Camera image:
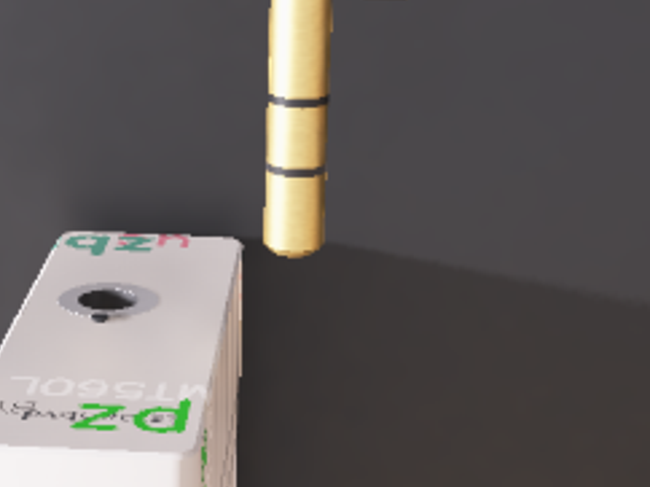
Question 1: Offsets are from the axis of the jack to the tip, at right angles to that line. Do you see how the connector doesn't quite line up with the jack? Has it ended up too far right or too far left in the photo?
It's ended up too far right.

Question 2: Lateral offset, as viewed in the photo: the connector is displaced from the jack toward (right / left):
Right

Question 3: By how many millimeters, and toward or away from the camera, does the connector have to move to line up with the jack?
14.3 mm away from the camera.
